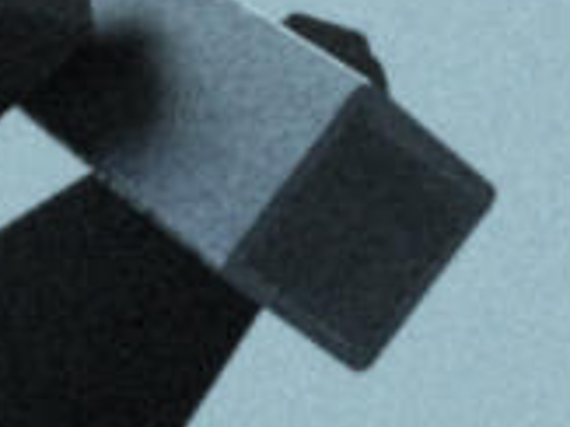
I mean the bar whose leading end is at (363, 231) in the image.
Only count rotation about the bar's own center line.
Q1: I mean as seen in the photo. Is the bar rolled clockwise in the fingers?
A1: yes
